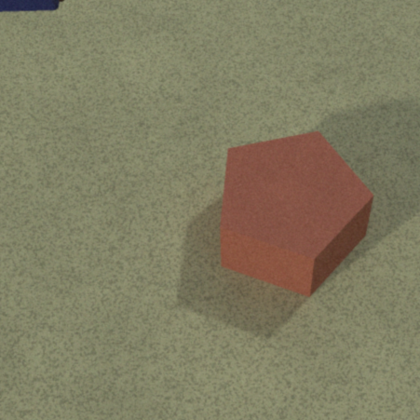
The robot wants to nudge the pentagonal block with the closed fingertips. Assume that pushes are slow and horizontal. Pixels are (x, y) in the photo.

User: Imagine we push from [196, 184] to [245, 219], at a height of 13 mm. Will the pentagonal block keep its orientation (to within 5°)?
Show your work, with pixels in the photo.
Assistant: In the photo, it goes mostly right.
The center of mass is at [289, 211].
The push's line passes below the center of mass.
Pushing right, below the center of mass, turns it counterclockwise.
Answer: No
